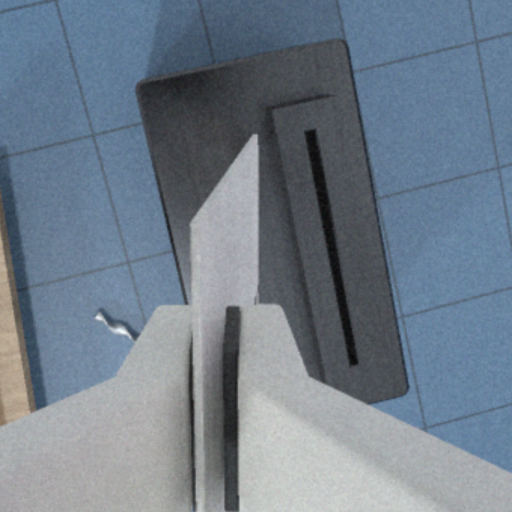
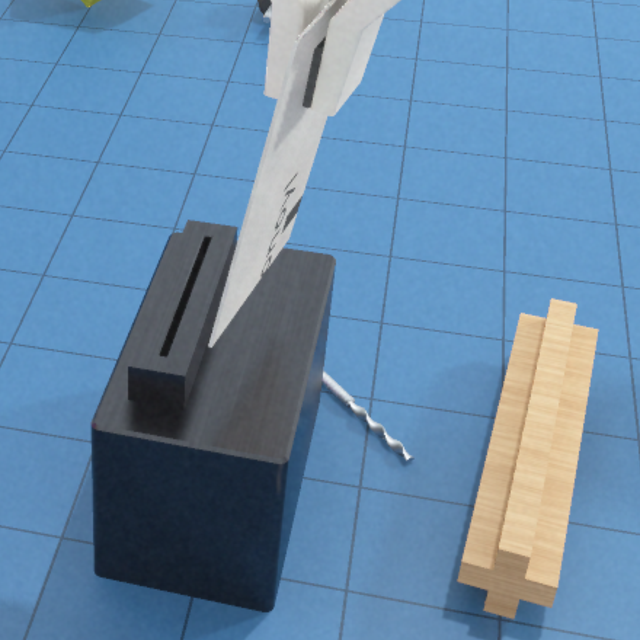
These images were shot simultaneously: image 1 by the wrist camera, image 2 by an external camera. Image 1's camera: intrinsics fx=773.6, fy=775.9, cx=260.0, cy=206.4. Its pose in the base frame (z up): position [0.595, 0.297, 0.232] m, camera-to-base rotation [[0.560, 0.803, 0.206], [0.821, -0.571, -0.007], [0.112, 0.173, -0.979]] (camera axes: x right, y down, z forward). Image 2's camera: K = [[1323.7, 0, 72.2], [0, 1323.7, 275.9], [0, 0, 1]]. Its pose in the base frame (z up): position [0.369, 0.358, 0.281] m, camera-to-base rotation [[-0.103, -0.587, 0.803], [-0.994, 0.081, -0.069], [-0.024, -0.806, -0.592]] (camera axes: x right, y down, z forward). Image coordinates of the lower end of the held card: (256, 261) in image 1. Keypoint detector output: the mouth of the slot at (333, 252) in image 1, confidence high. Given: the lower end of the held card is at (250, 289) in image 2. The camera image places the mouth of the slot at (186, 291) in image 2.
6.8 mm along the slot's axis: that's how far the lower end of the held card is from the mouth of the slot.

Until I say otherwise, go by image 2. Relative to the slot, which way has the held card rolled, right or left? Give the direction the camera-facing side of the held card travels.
left
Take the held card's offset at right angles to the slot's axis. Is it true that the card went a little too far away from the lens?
No
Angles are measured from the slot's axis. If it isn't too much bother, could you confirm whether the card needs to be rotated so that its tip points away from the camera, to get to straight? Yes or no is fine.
No
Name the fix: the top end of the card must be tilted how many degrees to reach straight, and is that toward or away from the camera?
3 degrees away from the camera
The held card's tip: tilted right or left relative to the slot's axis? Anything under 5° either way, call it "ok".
left
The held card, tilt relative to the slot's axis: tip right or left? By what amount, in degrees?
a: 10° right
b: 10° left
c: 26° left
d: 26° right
b
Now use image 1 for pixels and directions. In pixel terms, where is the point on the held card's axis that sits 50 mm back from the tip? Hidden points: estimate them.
(233, 349)
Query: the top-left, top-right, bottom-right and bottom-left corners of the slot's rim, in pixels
(306, 134), (315, 132), (359, 363), (351, 365)
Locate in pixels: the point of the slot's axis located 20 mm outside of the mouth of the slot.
(354, 275)
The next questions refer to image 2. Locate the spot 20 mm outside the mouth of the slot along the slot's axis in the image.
(188, 230)
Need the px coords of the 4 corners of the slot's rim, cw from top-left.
(204, 235), (211, 236), (166, 354), (159, 353)
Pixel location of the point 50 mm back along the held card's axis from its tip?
(298, 130)
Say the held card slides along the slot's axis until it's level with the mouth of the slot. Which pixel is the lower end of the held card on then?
(249, 310)
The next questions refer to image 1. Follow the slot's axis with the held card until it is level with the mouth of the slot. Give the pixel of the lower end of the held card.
(253, 253)
